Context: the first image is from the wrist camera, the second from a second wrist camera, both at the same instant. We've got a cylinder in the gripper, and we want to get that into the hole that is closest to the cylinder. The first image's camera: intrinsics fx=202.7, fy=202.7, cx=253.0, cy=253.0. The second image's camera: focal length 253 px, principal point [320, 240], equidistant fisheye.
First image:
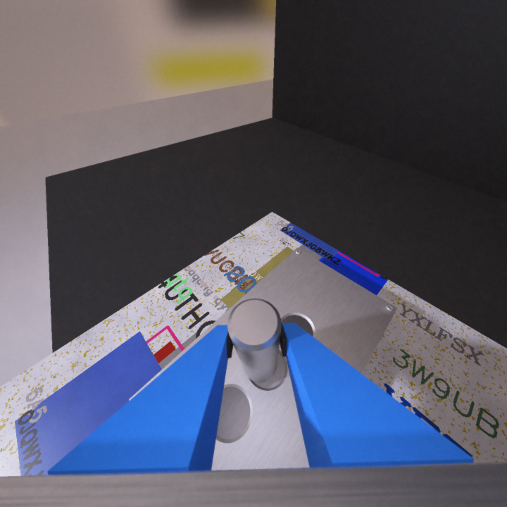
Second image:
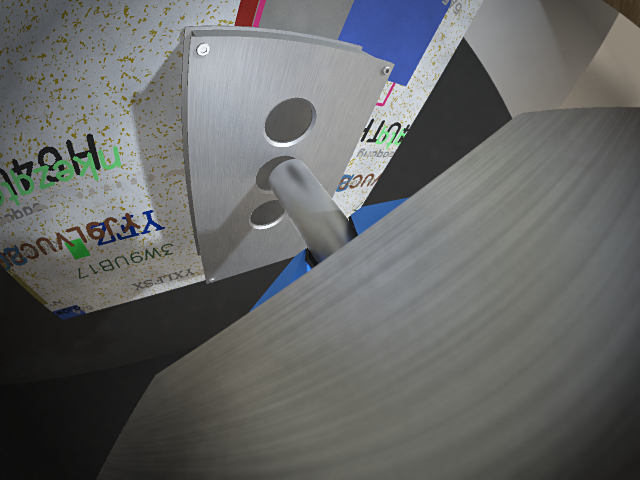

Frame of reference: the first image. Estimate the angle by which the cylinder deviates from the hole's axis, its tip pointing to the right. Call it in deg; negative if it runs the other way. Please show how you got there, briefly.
Tip at [260, 363]
50 mm back along its center line: [257, 342]
If it were straight, that would be at [259, 342]
The difference has a component of 2.7 px to the left
At about 1.65 px/mm, that's 2.7 / 1.65 = 1.6 mm
Its tail end leans asin(1.6 / 50) = 2° that way, so its tip points to the right
So: 2
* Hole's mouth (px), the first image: [266, 365]
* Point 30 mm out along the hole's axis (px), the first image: [267, 355]
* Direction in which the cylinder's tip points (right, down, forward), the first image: [0.06, 0.66, 0.75]
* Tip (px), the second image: [286, 174]
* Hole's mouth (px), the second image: [277, 175]
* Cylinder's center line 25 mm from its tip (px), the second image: [304, 199]
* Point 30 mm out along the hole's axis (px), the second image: [297, 208]
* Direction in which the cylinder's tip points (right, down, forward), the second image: [-0.51, -0.76, 0.41]
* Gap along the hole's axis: 2.3 mm
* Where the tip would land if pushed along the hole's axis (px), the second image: [284, 171]
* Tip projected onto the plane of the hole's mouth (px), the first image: [260, 363]
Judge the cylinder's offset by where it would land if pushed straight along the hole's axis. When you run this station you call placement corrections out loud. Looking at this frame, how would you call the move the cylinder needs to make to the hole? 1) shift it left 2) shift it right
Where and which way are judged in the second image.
1
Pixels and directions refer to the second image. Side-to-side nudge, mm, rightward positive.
-5.4 mm
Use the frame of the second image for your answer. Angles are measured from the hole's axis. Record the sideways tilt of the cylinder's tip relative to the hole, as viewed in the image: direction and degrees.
Left, 2°
